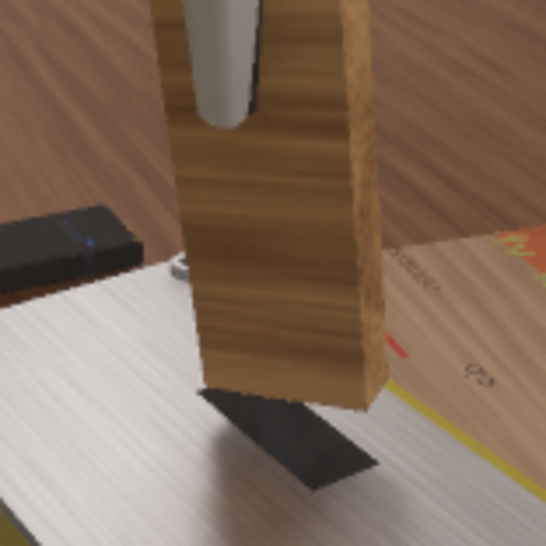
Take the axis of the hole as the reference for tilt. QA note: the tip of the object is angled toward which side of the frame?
Right

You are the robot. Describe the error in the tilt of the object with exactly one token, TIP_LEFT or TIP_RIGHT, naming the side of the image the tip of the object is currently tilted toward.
TIP_RIGHT

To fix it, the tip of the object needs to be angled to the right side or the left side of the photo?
It needs to be angled to the left side.

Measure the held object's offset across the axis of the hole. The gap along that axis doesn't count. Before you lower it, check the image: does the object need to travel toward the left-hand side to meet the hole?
Yes

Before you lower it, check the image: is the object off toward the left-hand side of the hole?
No

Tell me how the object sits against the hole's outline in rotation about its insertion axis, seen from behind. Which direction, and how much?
Counterclockwise, 29.4 degrees

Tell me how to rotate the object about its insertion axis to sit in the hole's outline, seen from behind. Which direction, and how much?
Clockwise, 29.4 degrees

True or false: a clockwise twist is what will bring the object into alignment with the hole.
True
